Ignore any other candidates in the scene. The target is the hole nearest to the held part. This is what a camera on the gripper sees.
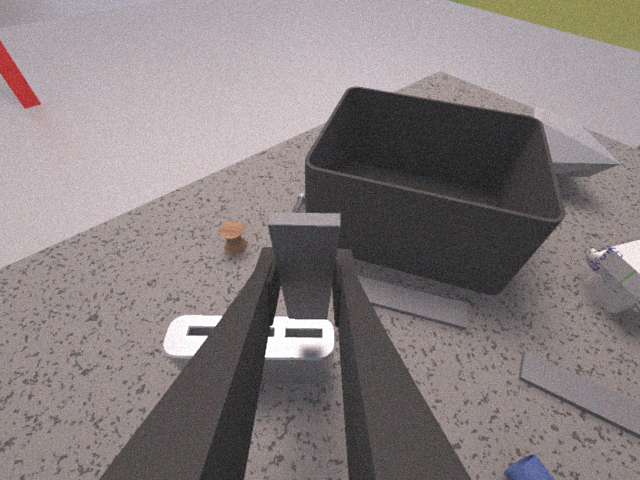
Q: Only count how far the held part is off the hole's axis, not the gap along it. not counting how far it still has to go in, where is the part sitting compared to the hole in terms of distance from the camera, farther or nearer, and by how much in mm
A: farther, 1 mm
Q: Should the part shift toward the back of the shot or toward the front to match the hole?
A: Toward the front
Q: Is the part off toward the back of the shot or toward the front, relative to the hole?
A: Toward the back
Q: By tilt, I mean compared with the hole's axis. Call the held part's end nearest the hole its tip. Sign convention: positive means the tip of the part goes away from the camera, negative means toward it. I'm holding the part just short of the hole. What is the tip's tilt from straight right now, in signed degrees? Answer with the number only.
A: 11
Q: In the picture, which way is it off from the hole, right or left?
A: right
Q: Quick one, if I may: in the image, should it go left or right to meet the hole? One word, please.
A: left
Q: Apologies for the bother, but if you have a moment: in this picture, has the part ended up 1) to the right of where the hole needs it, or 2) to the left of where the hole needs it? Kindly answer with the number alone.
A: 1
